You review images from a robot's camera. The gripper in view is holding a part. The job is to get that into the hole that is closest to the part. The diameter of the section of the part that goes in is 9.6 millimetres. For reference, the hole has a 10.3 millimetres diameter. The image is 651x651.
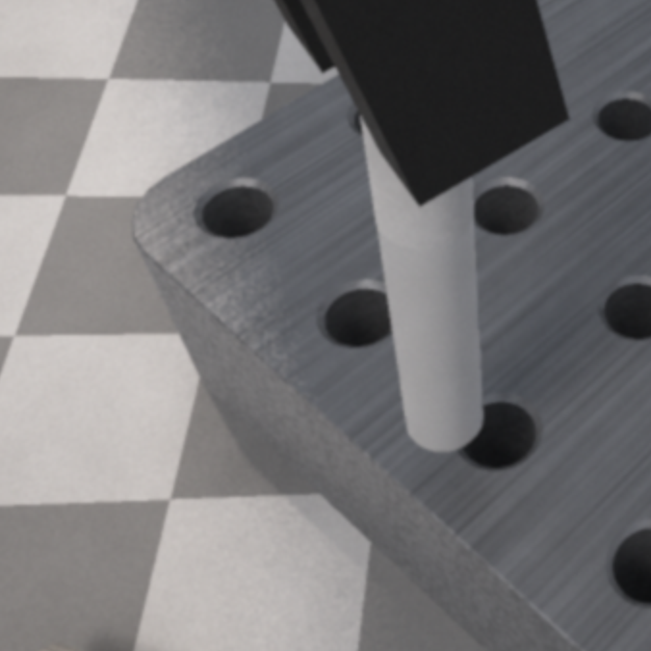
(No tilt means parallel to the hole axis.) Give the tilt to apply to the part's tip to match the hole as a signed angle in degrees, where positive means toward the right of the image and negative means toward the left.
+2°
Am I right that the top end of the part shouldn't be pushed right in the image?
Yes
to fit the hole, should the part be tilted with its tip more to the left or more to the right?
right
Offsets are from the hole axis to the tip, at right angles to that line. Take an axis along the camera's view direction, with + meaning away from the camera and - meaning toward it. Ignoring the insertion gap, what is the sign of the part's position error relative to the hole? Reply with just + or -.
-
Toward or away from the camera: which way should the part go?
Away from the camera
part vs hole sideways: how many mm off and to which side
6.6 mm, left
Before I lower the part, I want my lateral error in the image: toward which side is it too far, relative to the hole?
The left.
